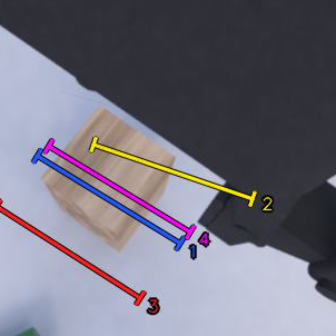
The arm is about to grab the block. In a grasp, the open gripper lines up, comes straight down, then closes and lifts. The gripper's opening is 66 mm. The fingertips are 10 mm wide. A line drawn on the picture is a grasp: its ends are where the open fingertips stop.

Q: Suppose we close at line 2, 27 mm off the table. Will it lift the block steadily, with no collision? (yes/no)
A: no
